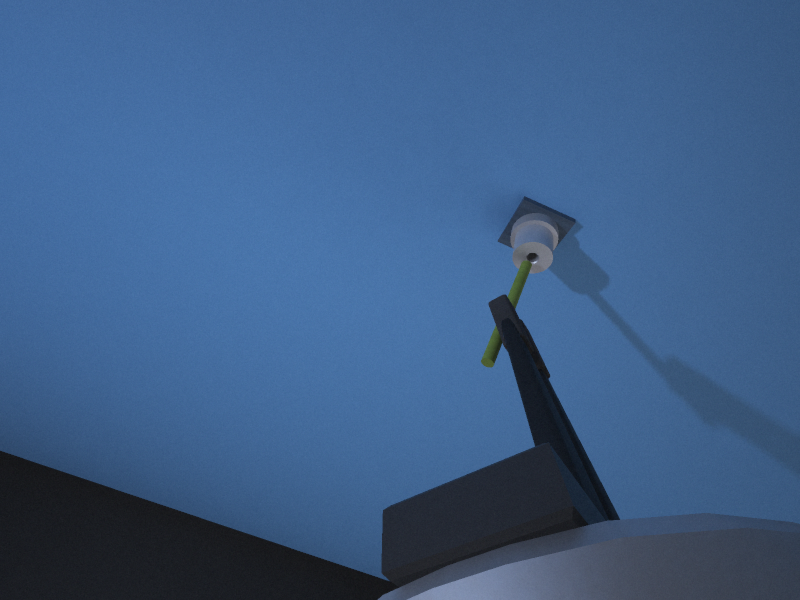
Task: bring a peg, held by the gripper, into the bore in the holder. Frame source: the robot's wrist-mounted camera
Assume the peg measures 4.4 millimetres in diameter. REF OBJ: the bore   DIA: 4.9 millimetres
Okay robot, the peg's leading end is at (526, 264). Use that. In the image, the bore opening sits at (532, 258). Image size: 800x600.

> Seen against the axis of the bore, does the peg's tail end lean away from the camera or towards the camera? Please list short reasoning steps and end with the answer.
If it were straight, the peg would be seen about 37° from end-on
It's seen about 36° from end-on
Its tail end leans 37 - 36 = 1° towards the camera, so its tip points away from the camera
=> towards
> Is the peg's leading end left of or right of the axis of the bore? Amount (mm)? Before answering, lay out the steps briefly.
Tip at (526, 264), bore at (532, 258)
Gap along the axis ≈ 3.3 mm
Pushed straight in, it lands at (527, 260)
Its miss has a component of 5.1 px left
Scale that way ≈ 2.43 px/mm
Offset = 5.1 / 2.43 = 2.1 mm
=> left, 2.1 mm
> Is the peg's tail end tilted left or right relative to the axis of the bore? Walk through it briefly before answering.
Tip at (526, 264)
50 mm back along its center line: (494, 345)
If it were straight, that would be at (517, 352)
The difference has a component of 24.1 px left
At about 3.02 px/mm, that's 24.1 / 3.02 = 8.0 mm
Its tail end leans asin(8.0 / 50) = 9° that way, so its tip points right
=> left
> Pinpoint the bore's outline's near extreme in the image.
(532, 253)
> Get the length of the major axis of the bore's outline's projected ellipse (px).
12 px
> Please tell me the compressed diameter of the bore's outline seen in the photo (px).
9 px
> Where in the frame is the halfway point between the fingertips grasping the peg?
(509, 318)
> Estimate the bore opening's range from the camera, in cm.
18.3 cm
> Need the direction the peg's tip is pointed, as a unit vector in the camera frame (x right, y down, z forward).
[0.43, -0.62, 0.66]
